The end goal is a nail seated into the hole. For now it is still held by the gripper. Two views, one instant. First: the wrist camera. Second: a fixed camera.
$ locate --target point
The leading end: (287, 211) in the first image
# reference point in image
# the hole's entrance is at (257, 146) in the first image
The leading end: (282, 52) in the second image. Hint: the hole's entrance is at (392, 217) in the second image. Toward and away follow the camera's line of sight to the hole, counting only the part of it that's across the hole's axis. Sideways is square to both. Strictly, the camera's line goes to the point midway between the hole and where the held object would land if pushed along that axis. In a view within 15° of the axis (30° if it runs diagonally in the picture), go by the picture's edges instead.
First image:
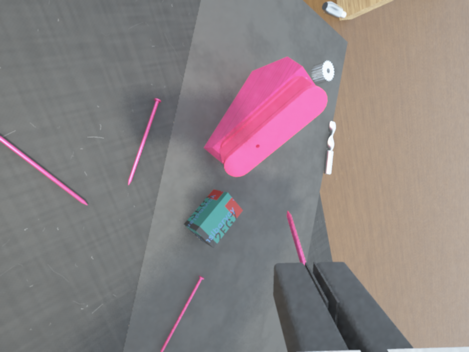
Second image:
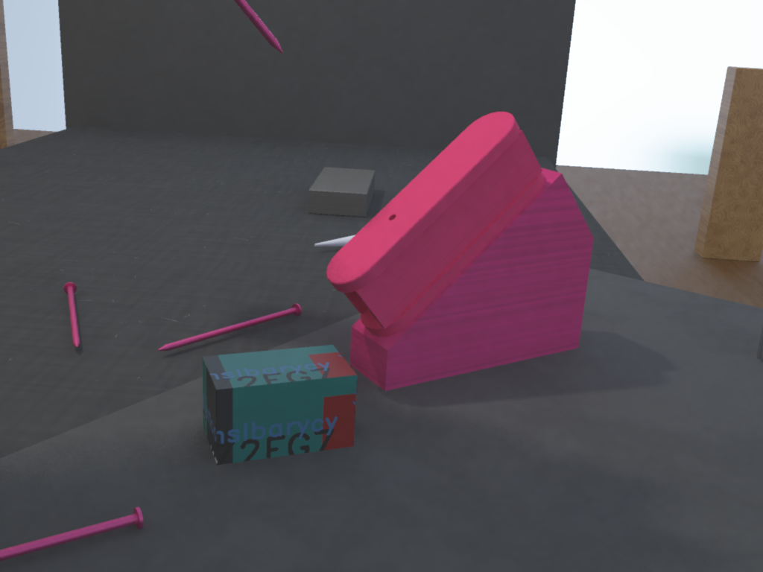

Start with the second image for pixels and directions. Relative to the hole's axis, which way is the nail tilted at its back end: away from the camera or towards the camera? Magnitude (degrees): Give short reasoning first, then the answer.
If it were straight, the nail would be seen about 72° from end-on
It's seen about 77° from end-on
Its back end leans 77 - 72 = 5° away from the camera, so its leading end points towards the camera
Answer: 5 degrees away
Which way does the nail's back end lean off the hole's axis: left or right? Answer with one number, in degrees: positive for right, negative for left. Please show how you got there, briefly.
Leading end at (282, 52)
10 mm back along its center line: (263, 29)
If it were straight, that would be at (266, 28)
The difference has a component of 2.7 px left
At about 2.96 px/mm, that's 2.7 / 2.96 = 0.9 mm
Its back end leans asin(0.9 / 10) = 5° that way, so its leading end points right
Answer: -5
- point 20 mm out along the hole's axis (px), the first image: (263, 158)
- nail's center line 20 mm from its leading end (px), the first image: (295, 236)
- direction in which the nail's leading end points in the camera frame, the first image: [-0.03, -0.55, 0.83]
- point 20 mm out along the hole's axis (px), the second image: (367, 180)
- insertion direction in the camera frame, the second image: [0.48, 0.67, 0.57]
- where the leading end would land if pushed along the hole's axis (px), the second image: (392, 216)
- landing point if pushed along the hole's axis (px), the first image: (257, 145)
